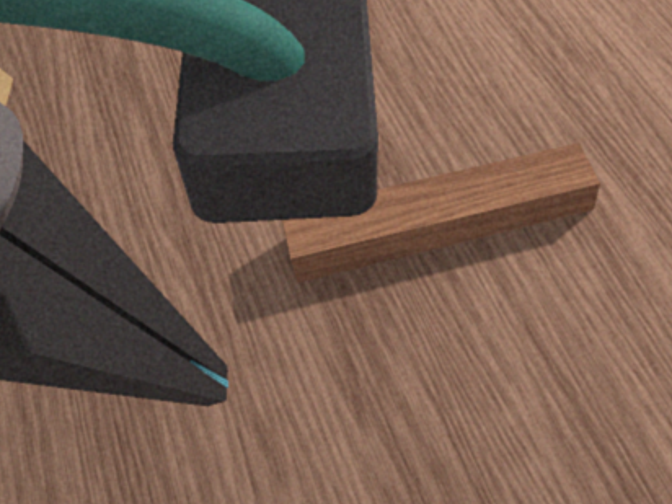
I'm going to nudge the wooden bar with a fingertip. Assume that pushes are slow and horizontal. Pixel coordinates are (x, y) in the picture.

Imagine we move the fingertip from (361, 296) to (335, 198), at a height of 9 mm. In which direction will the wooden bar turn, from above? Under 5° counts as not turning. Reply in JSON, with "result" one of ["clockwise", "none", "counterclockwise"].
{"result": "clockwise"}
